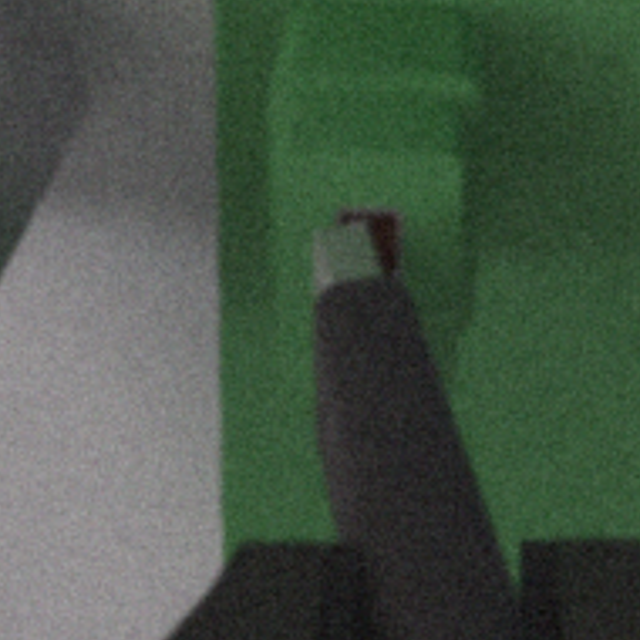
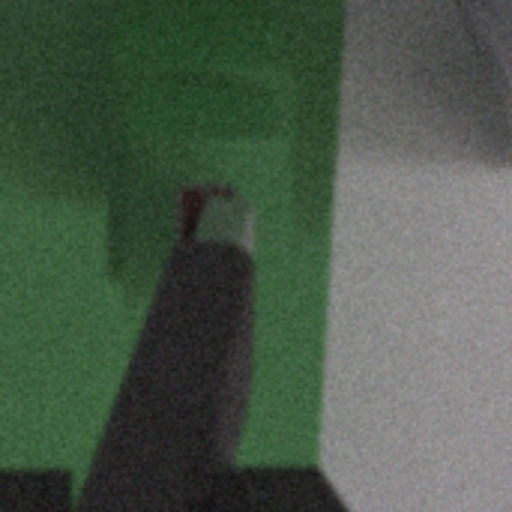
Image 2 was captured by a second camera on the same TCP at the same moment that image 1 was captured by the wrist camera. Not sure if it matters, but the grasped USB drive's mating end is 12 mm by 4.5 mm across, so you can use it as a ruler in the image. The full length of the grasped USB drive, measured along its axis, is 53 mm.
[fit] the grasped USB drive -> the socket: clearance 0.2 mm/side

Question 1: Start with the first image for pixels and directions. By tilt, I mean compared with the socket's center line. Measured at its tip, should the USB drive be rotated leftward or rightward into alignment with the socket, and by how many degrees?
Rightward, 11°
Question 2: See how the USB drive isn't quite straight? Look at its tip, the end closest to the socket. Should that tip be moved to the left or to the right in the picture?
Right
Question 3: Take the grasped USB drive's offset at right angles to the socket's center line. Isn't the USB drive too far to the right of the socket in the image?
No
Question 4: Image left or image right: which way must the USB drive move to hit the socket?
Image right
